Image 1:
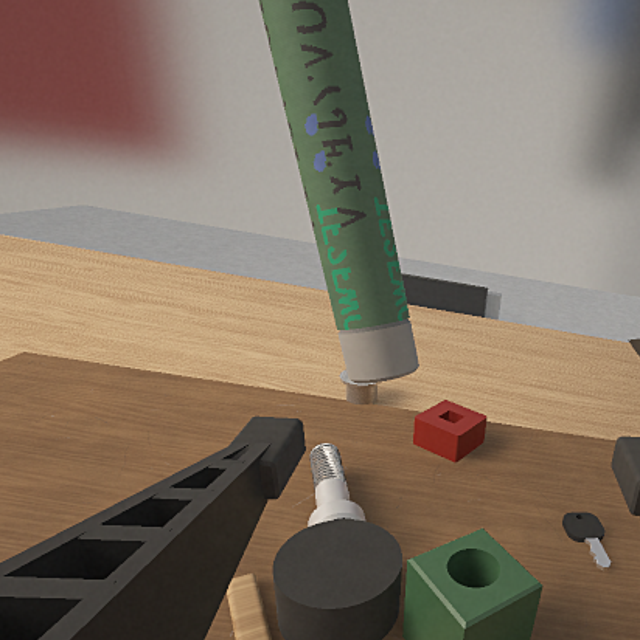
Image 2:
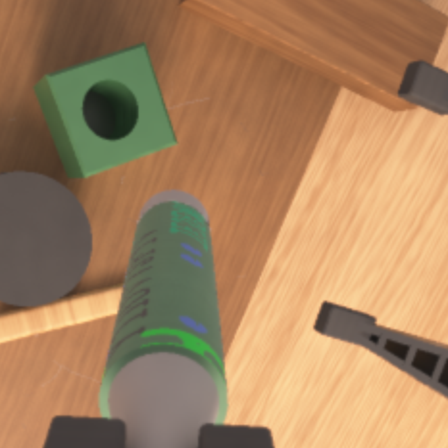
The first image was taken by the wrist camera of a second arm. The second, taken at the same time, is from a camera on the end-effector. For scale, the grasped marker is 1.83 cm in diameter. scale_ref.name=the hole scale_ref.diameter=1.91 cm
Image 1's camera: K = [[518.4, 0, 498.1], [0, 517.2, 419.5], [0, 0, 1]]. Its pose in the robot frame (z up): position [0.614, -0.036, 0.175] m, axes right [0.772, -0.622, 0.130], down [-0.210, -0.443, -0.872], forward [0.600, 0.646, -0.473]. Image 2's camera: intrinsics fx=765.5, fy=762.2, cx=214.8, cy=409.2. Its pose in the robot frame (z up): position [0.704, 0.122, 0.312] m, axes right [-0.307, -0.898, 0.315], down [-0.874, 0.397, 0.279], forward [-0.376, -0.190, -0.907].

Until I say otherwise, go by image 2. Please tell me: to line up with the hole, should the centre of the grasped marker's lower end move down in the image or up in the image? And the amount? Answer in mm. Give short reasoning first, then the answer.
Leading end at (173, 225), hole at (110, 110)
Gap along the axis ≈ 75.7 mm
Pushed straight in, it lands at (115, 212)
Its miss has a component of 101.9 px down in the image
Scale that way ≈ 3.08 px/mm
Offset = 101.9 / 3.08 = 33.1 mm
=> 33.1 mm up

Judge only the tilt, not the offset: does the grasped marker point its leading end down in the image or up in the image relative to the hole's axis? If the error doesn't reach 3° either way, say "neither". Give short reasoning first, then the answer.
Leading end at (173, 225)
50 mm back along its center line: (170, 288)
If it were straight, that would be at (241, 240)
The difference has a component of 47.7 px down in the image
At about 5.08 px/mm, that's 47.7 / 5.08 = 9.4 mm
Its rear end leans asin(9.4 / 50) = 11° that way, so its leading end points up in the image
=> Up

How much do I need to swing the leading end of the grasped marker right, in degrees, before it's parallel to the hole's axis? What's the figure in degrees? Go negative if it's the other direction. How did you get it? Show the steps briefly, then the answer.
Leading end at (173, 225)
50 mm back along its center line: (170, 288)
If it were straight, that would be at (241, 240)
The difference has a component of 66.7 px left
At about 4.81 px/mm, that's 66.7 / 4.81 = 13.9 mm
Its rear end leans asin(13.9 / 50) = 16° that way, so its leading end points right
=> -16

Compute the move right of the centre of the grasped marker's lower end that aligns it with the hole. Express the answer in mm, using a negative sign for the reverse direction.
-0.4
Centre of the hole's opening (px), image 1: (473, 567)
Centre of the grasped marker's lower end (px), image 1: (385, 375)
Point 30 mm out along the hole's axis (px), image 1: (483, 499)
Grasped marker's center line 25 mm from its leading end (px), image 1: (363, 277)
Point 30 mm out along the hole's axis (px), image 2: (130, 102)
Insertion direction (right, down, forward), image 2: [-0.32, -0.28, 0.91]
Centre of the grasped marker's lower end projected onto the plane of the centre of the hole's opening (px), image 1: (379, 584)

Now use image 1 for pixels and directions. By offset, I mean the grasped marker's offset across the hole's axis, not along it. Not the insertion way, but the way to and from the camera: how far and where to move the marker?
10.0 mm farther from the camera

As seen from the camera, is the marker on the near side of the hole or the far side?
near

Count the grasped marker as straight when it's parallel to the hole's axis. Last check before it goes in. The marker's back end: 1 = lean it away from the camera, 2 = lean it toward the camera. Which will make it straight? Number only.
2

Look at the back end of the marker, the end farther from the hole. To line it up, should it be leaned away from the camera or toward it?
Toward it
